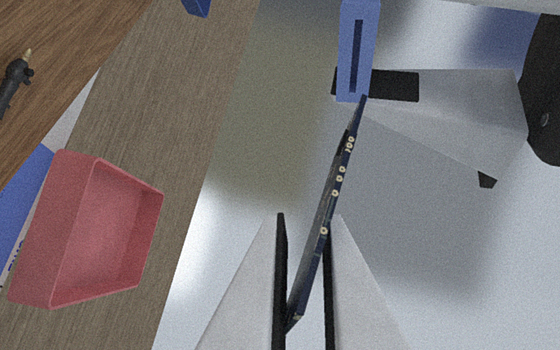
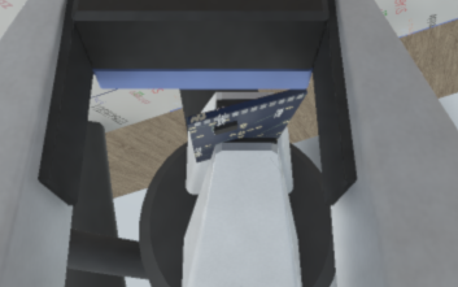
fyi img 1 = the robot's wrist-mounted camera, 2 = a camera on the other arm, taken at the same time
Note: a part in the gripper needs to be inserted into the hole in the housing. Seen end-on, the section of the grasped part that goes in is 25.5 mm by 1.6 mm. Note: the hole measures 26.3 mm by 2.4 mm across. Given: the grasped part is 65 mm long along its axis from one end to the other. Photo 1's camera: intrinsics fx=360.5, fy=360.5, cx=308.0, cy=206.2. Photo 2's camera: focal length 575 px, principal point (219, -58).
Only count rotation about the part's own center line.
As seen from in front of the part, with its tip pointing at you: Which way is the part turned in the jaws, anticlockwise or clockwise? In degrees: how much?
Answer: anticlockwise, 15 degrees
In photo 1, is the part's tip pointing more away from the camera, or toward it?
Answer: away
